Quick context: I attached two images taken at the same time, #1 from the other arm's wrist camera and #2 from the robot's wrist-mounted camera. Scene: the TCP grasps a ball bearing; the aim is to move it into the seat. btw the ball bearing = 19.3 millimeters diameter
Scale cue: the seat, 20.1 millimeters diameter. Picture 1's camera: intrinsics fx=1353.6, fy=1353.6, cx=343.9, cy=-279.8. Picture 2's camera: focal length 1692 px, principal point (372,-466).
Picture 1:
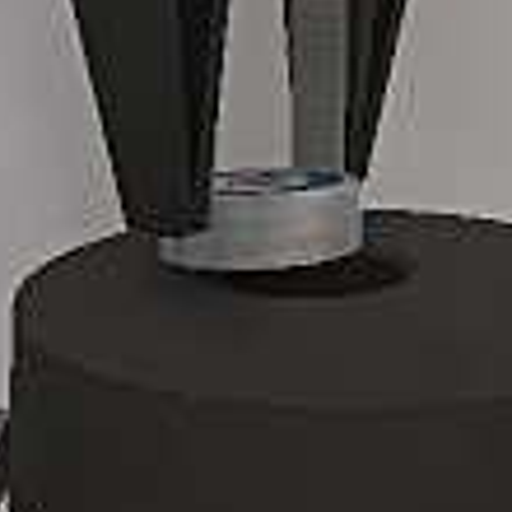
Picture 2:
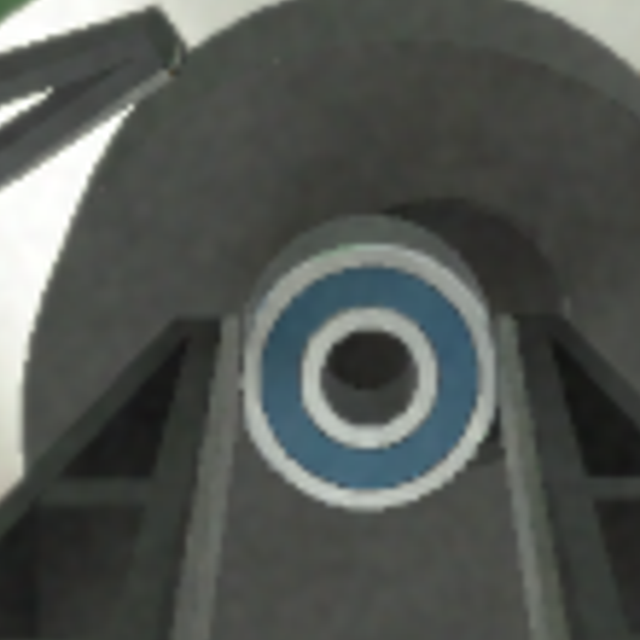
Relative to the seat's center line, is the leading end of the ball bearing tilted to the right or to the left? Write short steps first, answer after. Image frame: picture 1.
Leading end at (260,247)
10 mm back along its center line: (258,139)
If it were straight, that would be at (262,140)
The difference has a component of 4.0 px to the left
At about 10.3 px/mm, that's 4.0 / 10.3 = 0.4 mm
Its rear end leans asin(0.4 / 10) = 2° that way, so its leading end points to the right
So: Right
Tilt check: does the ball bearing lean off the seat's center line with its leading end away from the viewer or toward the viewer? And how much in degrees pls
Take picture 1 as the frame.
4° toward
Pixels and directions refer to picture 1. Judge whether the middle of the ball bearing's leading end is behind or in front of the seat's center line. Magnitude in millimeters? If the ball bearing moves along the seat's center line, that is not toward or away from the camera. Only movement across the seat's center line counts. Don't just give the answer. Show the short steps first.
Picture 1: leading end at (260,247), seat at (306,264)
Picture 2: leading end at (367,341), seat at (443,335)
Let g be the gap along the axis, d the offset away from picture 1's camera, and s the offset to the right in picture 1
s ≈ -4.5 mm
In picture 1 it looks 1.5 mm out along the axis: 0.97 g + 0.26 d = 1.5
In picture 2 it looks -6.0 mm across the axis (right is positive): 0.84 d + 0.54 s = -6.0
Solving: g = 2.7 mm, d = -4.2 mm
So: 4.2 mm in front
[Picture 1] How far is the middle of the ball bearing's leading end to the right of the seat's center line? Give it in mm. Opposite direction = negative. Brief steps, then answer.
Leading end at (260,247), seat at (306,264)
Gap along the axis ≈ 2.7 mm
Pushed straight in, it lands at (260,277)
Its miss has a component of 45.9 px to the left
Scale that way ≈ 10.27 px/mm
Offset = 45.9 / 10.27 = 4.5 mm
So: -4.5
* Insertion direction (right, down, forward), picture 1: [-0.01, 0.99, -0.12]
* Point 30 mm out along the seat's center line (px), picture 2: (467,585)
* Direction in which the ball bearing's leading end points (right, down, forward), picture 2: [-0.03, 0.03, 1.00]
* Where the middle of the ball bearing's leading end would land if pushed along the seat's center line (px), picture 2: (366,323)
